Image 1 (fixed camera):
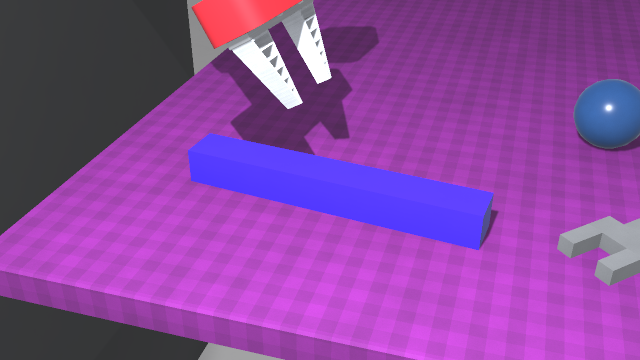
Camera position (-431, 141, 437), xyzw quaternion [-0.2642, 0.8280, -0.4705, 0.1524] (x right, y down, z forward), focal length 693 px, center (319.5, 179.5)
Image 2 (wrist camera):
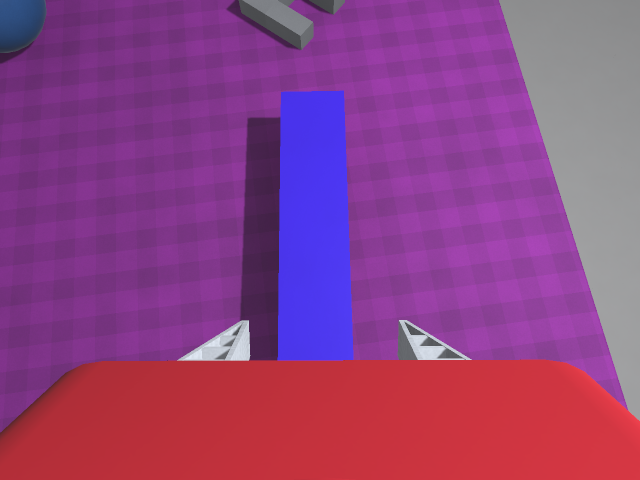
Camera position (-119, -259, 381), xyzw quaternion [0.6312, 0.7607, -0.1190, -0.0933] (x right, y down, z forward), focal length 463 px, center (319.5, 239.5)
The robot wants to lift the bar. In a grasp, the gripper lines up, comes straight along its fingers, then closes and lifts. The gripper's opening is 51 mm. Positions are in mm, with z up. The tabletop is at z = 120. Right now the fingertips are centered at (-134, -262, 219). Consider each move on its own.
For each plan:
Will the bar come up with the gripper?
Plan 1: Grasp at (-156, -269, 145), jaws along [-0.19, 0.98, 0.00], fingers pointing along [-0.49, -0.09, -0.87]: Yes.
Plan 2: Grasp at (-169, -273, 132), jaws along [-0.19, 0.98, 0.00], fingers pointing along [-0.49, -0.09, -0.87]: Yes.
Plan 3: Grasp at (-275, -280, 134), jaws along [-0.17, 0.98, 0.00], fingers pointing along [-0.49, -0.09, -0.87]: No.
